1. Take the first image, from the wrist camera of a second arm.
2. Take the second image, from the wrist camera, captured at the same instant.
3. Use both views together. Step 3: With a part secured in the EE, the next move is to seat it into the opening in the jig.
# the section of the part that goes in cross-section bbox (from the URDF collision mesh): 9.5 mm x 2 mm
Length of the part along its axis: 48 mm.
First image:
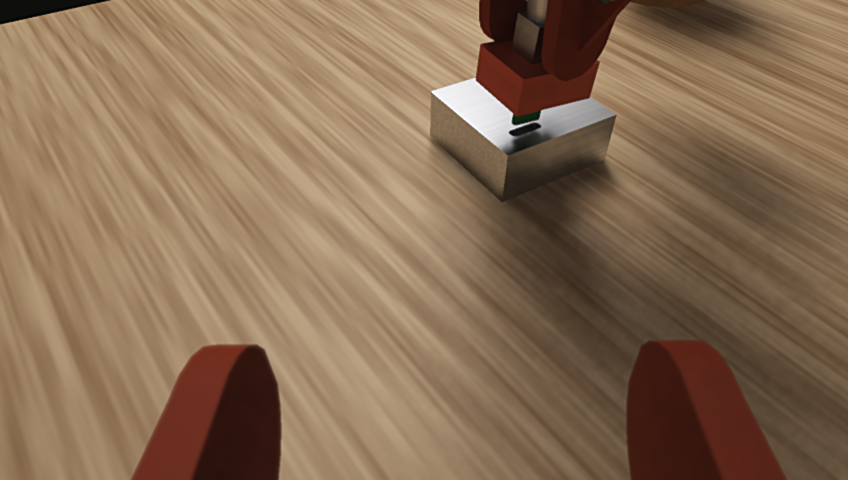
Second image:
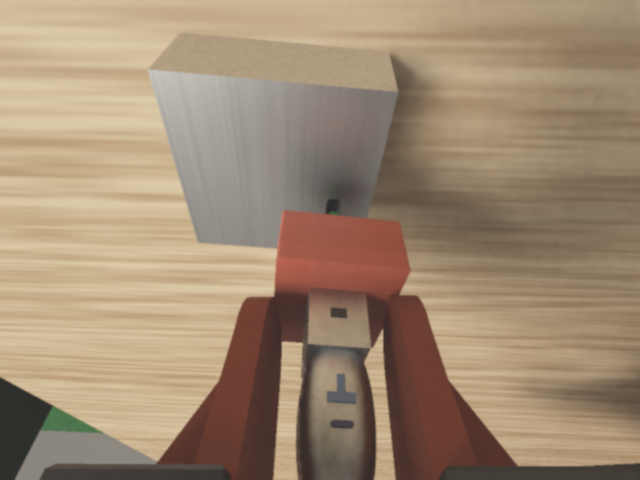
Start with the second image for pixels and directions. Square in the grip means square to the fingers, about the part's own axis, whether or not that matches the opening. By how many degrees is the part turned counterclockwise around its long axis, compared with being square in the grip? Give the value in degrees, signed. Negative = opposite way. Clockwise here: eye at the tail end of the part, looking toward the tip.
-9

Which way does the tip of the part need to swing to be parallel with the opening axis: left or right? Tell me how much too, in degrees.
Right, 2 degrees

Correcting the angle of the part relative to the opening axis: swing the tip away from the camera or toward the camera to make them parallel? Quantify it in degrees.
Toward, 3 degrees

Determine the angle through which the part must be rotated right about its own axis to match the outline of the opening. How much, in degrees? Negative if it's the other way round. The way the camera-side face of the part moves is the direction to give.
-3

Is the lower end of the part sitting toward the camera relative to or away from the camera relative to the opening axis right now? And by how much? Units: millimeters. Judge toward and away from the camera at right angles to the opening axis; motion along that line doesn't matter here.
Away, 0.3 mm
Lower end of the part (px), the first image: (525, 121)
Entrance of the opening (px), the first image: (525, 129)
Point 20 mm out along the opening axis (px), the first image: (534, 66)
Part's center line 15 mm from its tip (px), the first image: (535, 74)
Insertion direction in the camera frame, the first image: [-0.02, 0.72, 0.69]
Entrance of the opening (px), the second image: (331, 217)
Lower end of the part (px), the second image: (331, 227)
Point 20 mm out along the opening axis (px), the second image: (330, 293)
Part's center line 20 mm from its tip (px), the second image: (332, 304)
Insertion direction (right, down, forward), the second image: [0.04, -0.75, 0.67]
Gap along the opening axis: 2.8 mm
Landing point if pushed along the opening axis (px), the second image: (331, 218)
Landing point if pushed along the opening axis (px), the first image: (524, 129)

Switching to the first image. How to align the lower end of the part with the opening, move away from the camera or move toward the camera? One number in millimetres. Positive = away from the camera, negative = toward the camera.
0.1

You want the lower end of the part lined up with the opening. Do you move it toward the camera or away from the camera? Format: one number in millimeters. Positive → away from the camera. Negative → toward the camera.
0.1
